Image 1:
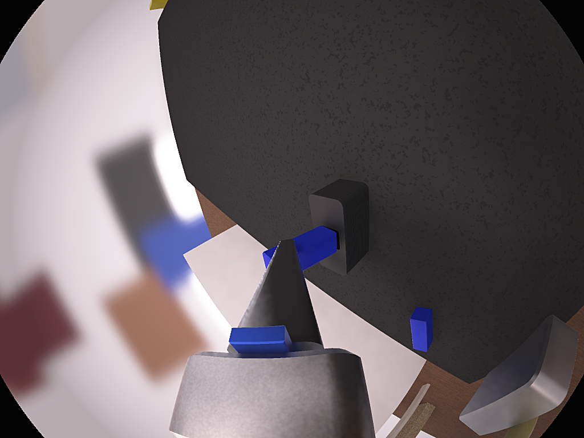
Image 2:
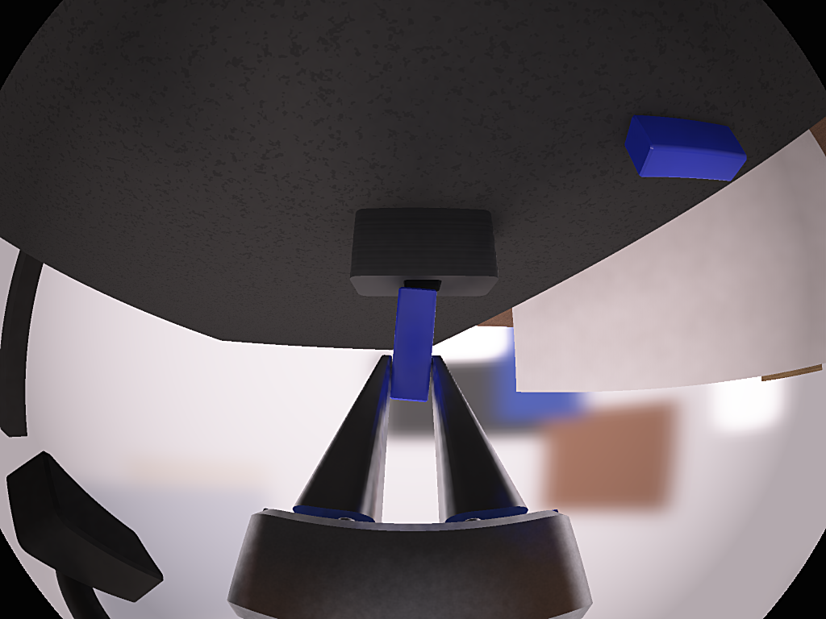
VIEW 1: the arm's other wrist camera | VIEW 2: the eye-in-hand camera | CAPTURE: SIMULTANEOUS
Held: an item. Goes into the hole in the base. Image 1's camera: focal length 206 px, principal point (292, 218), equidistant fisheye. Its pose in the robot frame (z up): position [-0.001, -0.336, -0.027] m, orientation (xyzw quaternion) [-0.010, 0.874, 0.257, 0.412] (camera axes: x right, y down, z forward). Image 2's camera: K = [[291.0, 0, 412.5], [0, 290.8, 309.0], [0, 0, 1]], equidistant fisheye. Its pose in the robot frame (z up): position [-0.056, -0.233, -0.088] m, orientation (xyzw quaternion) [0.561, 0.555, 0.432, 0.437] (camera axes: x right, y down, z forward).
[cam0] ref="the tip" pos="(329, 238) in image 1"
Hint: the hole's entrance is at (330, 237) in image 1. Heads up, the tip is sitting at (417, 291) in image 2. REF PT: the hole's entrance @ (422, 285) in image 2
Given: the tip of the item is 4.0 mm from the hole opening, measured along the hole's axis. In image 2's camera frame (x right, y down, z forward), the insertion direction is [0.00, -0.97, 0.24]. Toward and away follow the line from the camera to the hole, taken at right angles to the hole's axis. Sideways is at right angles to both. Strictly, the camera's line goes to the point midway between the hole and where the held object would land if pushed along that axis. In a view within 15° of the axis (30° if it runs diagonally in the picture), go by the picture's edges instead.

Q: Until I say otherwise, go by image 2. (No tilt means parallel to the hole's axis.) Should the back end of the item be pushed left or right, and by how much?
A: Right, 5°

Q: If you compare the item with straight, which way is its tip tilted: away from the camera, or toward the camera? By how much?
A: Toward the camera, 7 degrees

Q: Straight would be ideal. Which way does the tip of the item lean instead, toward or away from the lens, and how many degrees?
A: Toward the lens, 7°

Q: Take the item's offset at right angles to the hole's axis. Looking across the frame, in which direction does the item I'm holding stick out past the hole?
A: To the left.

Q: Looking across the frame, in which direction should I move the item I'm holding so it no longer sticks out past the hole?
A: To the right.
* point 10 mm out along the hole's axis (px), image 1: (323, 243)
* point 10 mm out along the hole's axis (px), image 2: (422, 302)
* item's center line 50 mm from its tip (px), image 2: (410, 379)
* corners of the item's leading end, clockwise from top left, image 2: (400, 286), (435, 289), (433, 295), (402, 292)
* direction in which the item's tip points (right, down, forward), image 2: [0.08, -0.99, 0.11]
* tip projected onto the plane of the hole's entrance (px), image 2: (417, 284)
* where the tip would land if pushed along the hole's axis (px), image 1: (332, 235)

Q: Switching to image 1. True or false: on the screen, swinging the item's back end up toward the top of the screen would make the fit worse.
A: True
